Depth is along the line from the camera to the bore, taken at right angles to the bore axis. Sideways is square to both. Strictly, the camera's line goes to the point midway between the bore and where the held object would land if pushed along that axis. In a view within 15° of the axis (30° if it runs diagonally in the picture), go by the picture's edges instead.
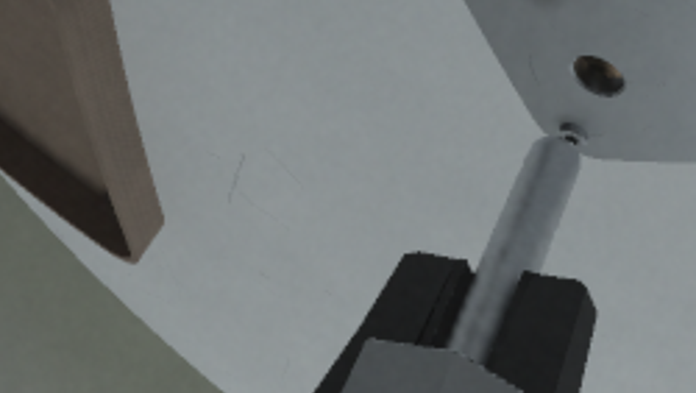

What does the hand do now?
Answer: Tilt the gripped round peg's tail end 4.7° farther from the camera, pivoting on its tip. Move the gripped round peg 0.6 mm farther from the camera. Then slide it straight in.

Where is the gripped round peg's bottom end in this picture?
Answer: [561, 143]

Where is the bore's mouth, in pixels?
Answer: [597, 76]

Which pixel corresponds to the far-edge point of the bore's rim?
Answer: [590, 90]

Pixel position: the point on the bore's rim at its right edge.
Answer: [621, 88]

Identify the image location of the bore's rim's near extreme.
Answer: [604, 61]

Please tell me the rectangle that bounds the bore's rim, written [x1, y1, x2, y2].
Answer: [572, 57, 622, 95]

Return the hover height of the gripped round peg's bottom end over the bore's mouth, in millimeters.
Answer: 12.0

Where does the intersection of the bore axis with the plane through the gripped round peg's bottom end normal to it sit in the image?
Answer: [563, 147]

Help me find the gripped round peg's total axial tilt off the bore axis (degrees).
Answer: 5.1
